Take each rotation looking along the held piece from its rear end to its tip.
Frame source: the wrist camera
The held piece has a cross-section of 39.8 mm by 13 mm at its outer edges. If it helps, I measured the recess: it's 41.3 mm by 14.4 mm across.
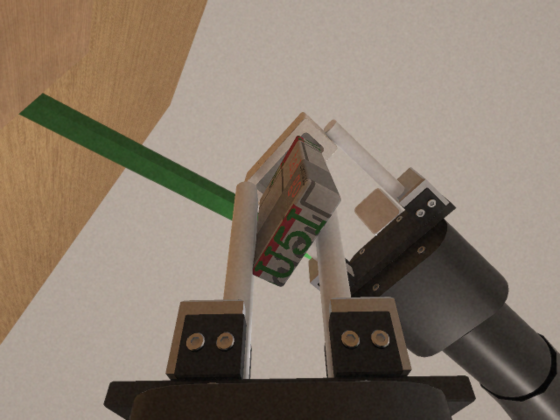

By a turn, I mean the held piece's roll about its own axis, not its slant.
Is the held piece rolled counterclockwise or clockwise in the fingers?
Clockwise
